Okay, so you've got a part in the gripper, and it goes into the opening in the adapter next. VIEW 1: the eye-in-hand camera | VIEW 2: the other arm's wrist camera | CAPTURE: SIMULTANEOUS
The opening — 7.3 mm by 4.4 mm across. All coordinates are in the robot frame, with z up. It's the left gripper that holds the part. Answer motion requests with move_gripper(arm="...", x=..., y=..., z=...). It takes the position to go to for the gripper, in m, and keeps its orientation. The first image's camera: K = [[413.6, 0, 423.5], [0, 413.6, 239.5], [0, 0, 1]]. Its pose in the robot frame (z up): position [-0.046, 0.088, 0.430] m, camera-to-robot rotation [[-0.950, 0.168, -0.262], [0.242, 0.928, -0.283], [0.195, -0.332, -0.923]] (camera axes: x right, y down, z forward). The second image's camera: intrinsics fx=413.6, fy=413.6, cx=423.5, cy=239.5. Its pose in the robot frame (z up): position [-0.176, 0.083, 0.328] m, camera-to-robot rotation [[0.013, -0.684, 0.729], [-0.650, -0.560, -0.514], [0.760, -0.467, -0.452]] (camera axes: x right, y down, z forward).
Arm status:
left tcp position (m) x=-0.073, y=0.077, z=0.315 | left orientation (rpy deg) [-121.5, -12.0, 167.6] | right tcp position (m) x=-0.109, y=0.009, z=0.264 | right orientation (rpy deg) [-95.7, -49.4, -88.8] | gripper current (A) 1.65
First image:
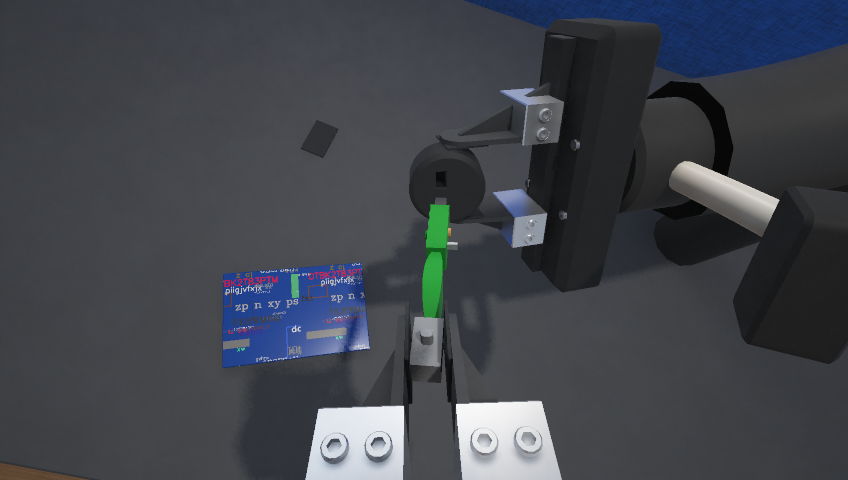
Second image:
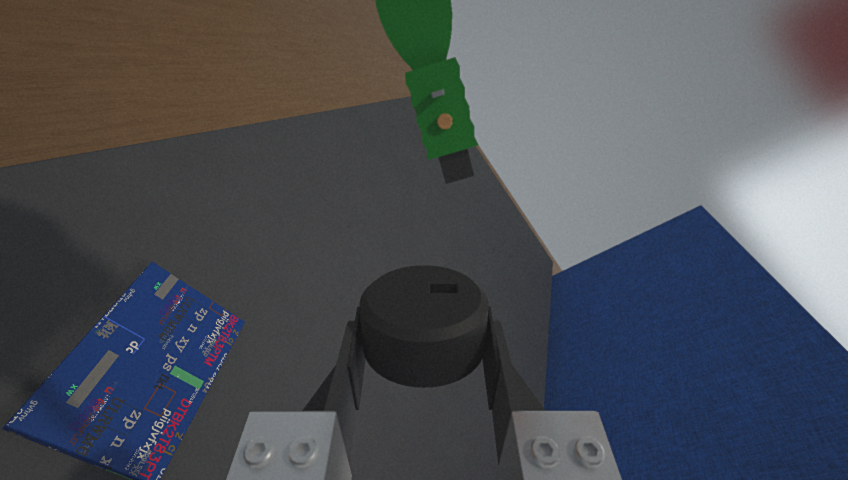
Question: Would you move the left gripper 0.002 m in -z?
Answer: move_gripper(arm="left", x=-0.073, y=0.077, z=0.313)
